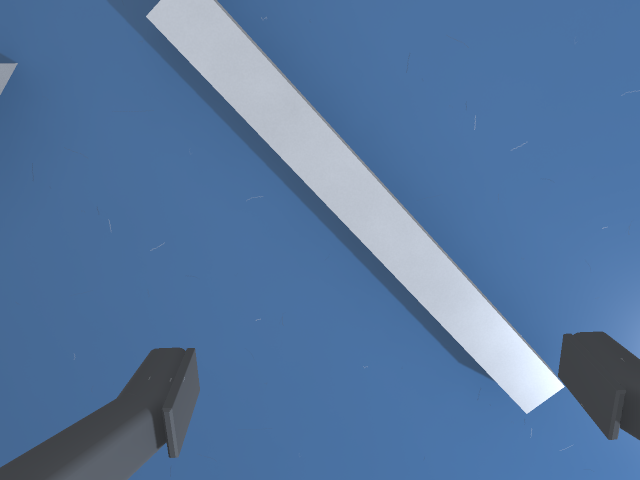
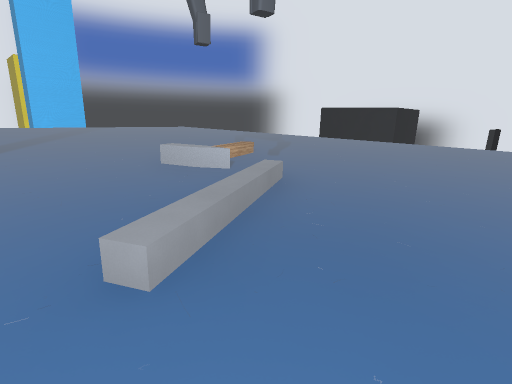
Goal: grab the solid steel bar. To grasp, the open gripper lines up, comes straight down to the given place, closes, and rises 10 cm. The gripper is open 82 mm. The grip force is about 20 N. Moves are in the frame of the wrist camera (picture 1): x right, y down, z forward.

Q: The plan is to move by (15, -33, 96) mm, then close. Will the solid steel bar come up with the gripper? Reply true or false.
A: false

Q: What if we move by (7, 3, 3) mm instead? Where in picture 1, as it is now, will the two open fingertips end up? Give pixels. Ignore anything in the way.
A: (231, 380) and (584, 366)

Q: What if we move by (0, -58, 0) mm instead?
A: (198, 112) and (559, 101)
